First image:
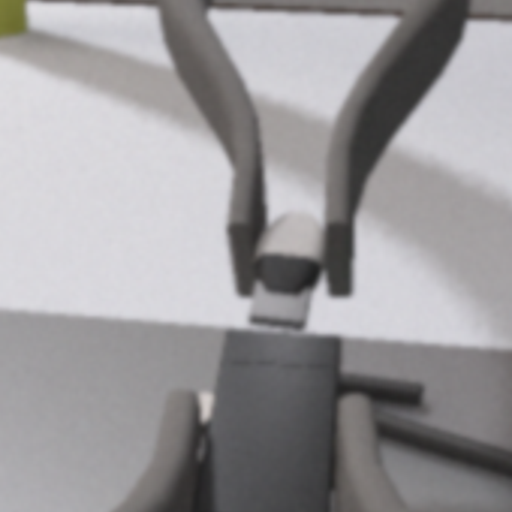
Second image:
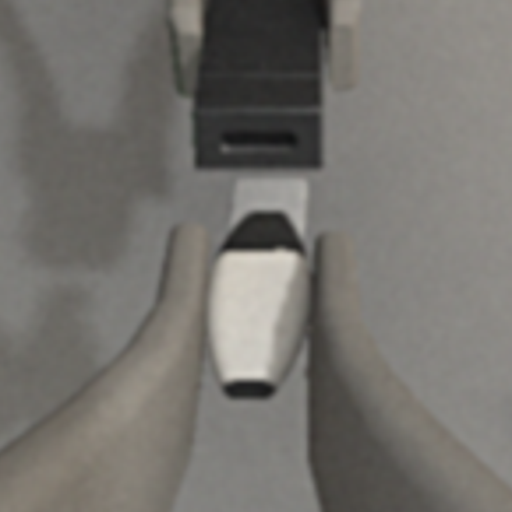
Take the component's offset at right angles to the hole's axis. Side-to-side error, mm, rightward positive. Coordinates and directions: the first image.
-1.5 mm
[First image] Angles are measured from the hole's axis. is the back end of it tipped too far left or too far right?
right
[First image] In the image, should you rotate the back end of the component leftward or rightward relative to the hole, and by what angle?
Leftward, 2°
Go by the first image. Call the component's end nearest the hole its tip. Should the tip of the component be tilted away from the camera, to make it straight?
Yes
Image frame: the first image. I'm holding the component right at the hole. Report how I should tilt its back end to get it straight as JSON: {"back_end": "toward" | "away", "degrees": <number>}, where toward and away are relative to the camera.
{"back_end": "toward", "degrees": 3}
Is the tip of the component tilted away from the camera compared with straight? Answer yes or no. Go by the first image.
no
